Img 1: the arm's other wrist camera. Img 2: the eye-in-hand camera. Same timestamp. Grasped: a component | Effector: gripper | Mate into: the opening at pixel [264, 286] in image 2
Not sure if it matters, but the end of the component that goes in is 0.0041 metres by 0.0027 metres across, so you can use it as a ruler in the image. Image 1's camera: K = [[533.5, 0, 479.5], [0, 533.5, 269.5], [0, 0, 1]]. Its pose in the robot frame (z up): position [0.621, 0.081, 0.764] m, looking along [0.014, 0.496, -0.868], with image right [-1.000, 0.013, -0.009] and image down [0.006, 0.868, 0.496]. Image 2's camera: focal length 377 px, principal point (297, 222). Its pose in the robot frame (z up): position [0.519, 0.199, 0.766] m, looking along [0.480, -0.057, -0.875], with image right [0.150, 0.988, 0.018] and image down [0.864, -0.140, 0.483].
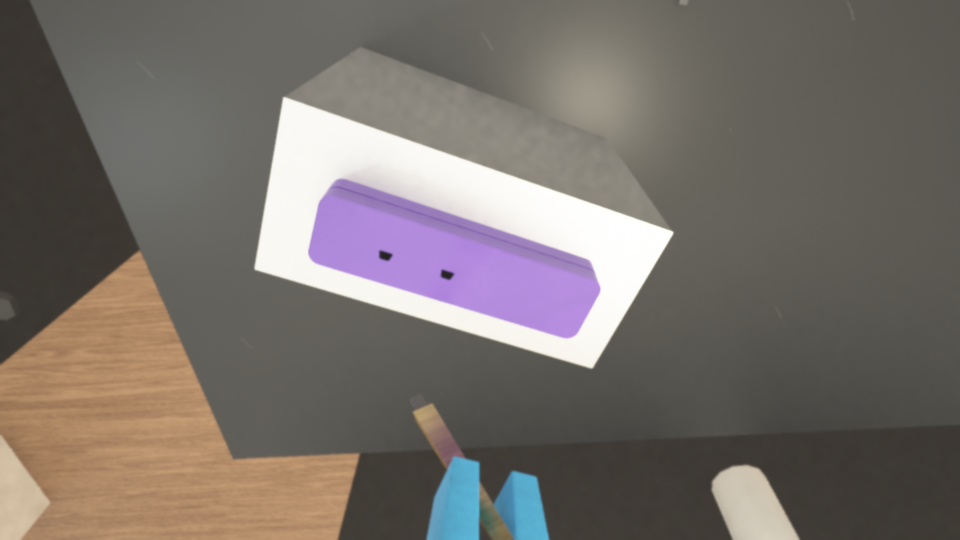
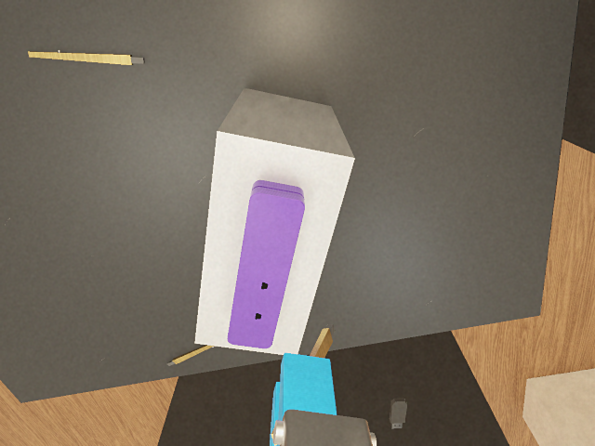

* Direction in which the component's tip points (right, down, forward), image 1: [-0.38, -0.23, 0.90]
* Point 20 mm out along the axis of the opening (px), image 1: (442, 309)
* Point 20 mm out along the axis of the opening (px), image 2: (262, 313)
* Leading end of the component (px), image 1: (416, 399)
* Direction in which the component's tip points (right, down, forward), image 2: [0.28, -0.12, 0.95]
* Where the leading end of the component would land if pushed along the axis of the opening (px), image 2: (326, 292)
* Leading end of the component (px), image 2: (331, 327)
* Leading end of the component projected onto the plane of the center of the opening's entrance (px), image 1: (424, 349)
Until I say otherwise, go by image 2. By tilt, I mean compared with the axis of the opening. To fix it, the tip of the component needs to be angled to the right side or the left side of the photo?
It needs to be angled to the left side.
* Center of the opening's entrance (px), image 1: (446, 275)
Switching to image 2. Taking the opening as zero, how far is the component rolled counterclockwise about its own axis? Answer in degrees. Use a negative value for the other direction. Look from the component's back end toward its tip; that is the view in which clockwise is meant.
31
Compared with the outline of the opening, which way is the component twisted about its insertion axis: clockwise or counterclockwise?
It's twisted counterclockwise.
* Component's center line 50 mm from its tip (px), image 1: (476, 497)
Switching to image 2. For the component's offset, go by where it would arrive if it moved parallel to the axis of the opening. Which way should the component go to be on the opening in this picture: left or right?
left
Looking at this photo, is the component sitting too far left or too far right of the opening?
It's sitting too far right.
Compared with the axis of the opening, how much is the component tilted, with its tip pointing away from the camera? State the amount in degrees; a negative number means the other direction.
22
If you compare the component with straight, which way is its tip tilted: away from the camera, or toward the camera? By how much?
Away from the camera, 22 degrees
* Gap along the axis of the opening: 24.7 mm
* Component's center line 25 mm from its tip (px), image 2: (319, 352)
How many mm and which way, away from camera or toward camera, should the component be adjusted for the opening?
5.1 mm toward the camera.
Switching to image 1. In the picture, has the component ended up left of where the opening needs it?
Yes
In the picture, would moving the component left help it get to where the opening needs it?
No
